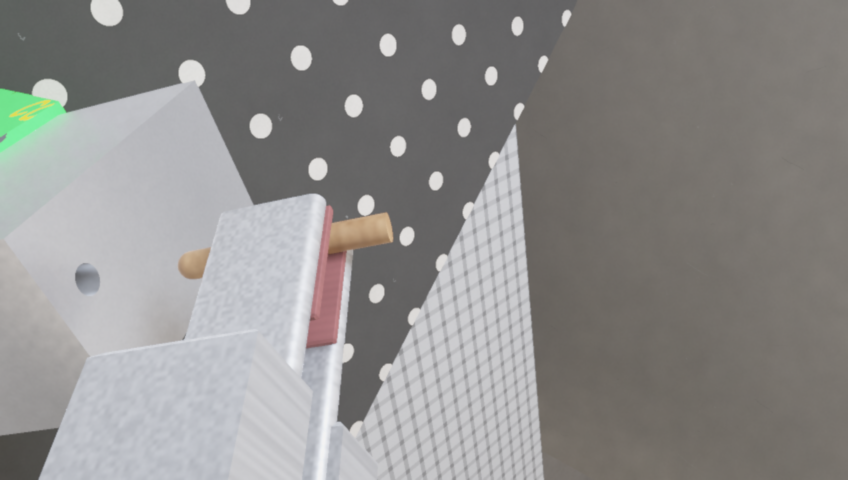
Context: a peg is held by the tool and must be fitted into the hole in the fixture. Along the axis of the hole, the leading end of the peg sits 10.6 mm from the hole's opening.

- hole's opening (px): [87, 279]
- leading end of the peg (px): [179, 267]
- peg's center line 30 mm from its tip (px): [363, 232]
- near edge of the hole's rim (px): [75, 281]
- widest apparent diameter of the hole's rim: 34 px
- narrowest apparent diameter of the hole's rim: 25 px
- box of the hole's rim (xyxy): [75, 262, 100, 295]
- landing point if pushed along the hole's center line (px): [121, 278]
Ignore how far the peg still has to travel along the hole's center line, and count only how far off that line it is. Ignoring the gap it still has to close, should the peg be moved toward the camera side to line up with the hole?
Yes
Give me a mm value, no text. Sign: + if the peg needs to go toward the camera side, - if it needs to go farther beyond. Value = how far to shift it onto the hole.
7.3
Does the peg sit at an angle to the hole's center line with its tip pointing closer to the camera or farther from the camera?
closer
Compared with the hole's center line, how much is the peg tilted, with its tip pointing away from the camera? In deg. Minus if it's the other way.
-5
